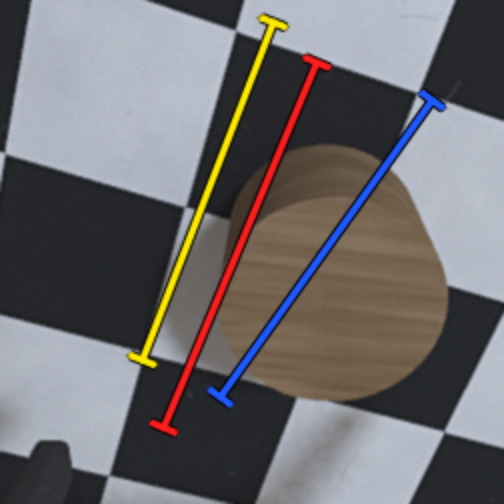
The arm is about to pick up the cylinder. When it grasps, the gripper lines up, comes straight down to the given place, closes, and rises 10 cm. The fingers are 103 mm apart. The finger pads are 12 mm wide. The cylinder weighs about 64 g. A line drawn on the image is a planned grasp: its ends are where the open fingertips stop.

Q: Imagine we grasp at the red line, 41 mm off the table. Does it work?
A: No
